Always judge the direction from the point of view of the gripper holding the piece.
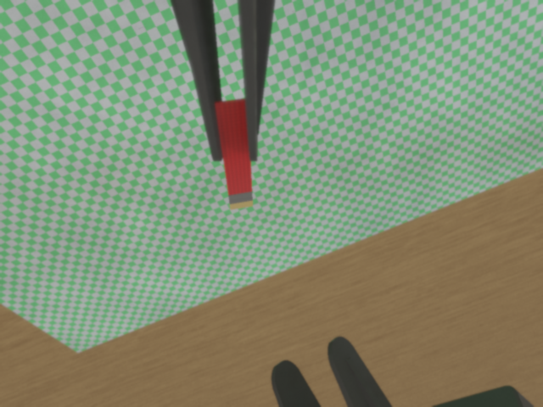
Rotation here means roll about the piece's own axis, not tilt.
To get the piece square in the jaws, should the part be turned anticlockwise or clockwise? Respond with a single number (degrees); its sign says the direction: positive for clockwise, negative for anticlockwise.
12
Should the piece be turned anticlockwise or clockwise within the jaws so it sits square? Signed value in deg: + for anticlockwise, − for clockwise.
-12
